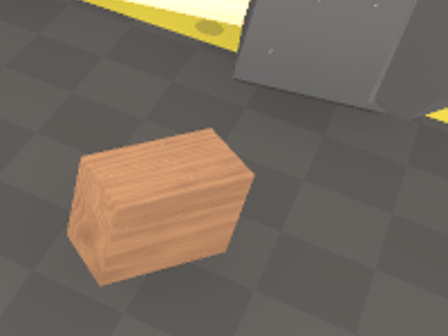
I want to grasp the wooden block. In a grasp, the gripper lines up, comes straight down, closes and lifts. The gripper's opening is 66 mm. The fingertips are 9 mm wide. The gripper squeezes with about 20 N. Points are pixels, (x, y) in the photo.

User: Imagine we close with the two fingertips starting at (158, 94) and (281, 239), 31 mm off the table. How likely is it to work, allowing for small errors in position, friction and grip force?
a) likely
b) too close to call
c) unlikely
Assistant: b
